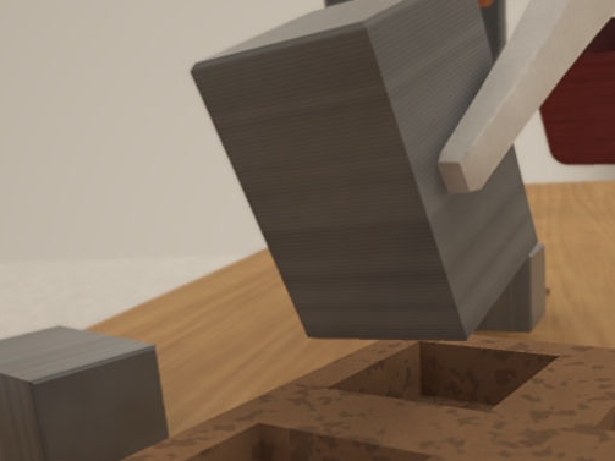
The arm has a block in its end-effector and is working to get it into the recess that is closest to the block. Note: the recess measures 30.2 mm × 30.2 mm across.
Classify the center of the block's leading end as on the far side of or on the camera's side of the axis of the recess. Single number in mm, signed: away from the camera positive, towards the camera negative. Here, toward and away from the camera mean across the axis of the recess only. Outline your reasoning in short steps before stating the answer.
Bottom at (427, 292), recess at (448, 371)
Gap along the axis ≈ 15.3 mm
Pushed straight in, it lands at (432, 380)
Its miss has a component of 8.3 px towards the camera
Scale that way ≈ 1.83 px/mm
Offset = 8.3 / 1.83 = 4.5 mm
Answer: -4.5

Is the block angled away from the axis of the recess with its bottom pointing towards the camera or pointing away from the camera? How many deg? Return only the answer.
Away, 14°

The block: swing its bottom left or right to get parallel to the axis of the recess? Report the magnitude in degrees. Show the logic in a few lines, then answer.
Bottom at (427, 292)
30 mm back along its center line: (367, 116)
If it were straight, that would be at (416, 103)
The difference has a component of 48.0 px left
At about 6.65 px/mm, that's 48.0 / 6.65 = 7.2 mm
Its top leans asin(7.2 / 30) = 14° that way, so its bottom points right
Answer: Left, 14°

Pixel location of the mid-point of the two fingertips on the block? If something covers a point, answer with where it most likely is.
(349, 178)

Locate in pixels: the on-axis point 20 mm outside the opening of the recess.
(442, 259)

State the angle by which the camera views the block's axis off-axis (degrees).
65°
